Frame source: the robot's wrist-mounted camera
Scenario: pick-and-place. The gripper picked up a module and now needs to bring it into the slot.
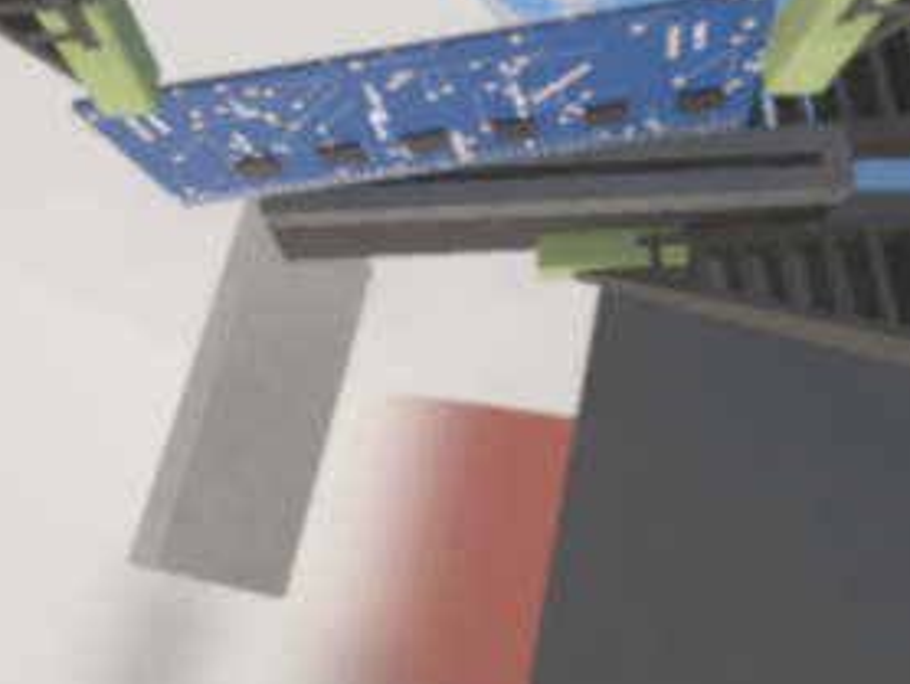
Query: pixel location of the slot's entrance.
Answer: (551, 168)

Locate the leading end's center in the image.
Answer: (450, 165)

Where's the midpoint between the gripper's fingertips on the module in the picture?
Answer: (458, 78)

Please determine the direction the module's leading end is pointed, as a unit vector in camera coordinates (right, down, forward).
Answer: [0.22, 0.37, 0.90]

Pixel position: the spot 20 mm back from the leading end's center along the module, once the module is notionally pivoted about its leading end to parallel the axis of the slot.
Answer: (450, 113)

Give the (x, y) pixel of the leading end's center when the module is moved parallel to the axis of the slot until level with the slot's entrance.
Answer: (451, 193)

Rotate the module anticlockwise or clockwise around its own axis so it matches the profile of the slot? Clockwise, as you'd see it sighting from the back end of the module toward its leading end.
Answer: clockwise

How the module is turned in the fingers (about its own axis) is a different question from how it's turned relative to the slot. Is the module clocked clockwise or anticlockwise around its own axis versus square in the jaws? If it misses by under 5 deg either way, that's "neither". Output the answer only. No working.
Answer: neither

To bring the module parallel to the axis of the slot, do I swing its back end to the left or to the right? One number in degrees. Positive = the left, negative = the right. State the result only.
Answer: -9

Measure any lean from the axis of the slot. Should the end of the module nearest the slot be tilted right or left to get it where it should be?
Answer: left

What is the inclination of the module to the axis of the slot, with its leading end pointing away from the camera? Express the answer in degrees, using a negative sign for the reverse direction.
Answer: 1

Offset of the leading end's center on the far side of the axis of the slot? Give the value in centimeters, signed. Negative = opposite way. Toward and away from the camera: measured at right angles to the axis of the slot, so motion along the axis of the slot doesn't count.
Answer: -0.7

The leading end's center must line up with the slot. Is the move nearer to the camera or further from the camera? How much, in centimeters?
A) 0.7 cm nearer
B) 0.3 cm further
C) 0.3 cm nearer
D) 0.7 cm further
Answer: D

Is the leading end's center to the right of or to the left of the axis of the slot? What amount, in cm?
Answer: left, 1.8 cm
